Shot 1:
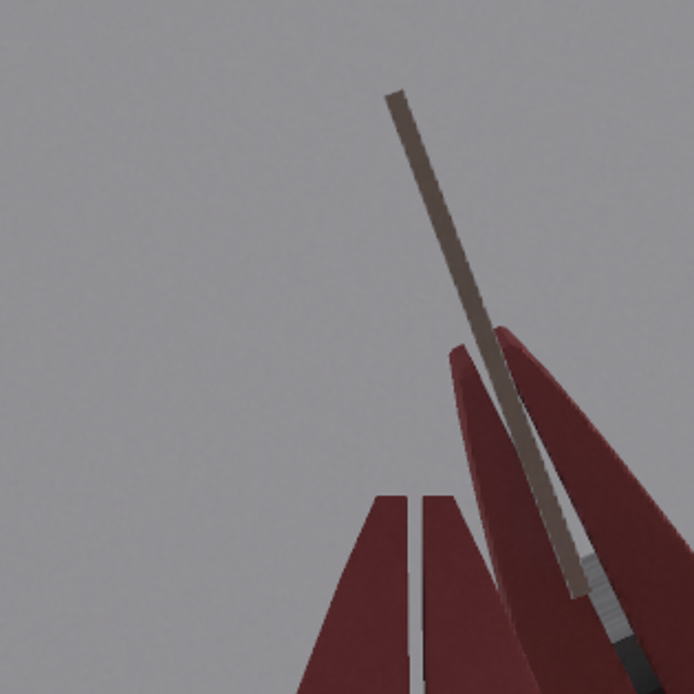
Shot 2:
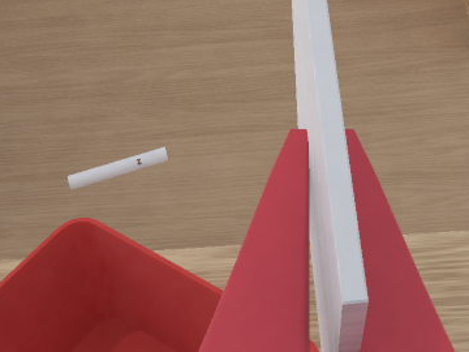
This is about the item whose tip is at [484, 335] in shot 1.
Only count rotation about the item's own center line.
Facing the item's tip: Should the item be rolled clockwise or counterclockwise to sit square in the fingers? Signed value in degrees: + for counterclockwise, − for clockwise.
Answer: +6
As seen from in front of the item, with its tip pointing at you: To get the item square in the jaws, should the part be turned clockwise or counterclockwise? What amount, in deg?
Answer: counterclockwise, 6°
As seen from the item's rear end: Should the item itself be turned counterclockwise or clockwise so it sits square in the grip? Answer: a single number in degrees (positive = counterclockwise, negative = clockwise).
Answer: -6
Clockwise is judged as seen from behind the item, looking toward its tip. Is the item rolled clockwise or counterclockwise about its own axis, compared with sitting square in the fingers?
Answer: counterclockwise
